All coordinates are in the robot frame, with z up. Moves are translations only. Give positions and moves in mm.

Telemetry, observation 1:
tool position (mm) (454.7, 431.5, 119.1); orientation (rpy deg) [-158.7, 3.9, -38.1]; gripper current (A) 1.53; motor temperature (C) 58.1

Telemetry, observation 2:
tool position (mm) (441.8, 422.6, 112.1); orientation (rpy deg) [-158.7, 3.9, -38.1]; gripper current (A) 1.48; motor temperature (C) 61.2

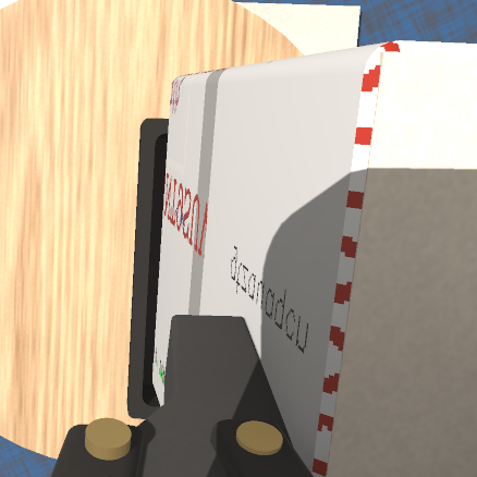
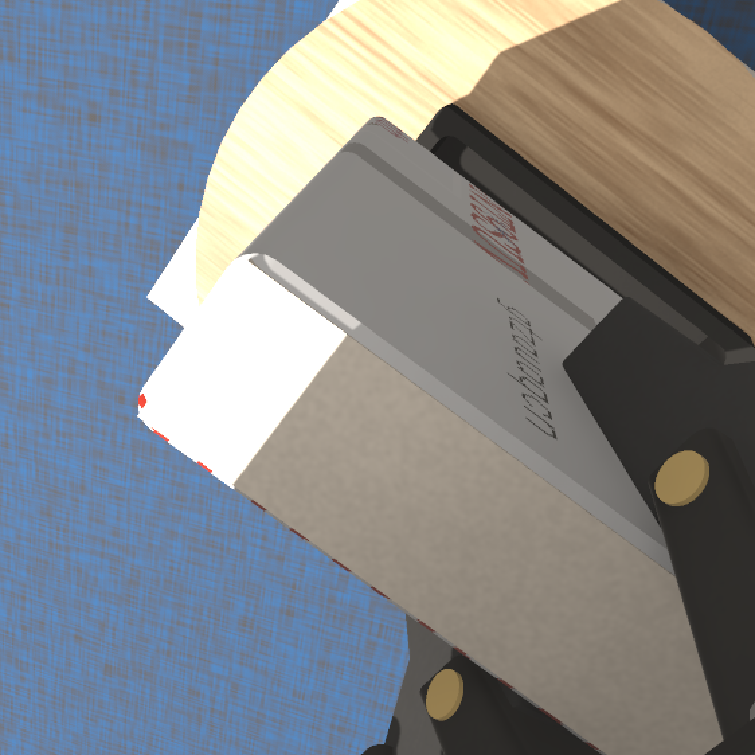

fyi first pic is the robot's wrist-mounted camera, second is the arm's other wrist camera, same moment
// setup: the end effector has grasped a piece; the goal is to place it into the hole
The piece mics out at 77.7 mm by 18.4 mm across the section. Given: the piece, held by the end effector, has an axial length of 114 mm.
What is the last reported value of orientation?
[-158.7, 3.9, -38.1]
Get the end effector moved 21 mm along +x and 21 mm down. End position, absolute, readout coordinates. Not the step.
(462.8, 422.6, 91.1)
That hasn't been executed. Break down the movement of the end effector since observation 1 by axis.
(-12.9, -8.9, -7.0)
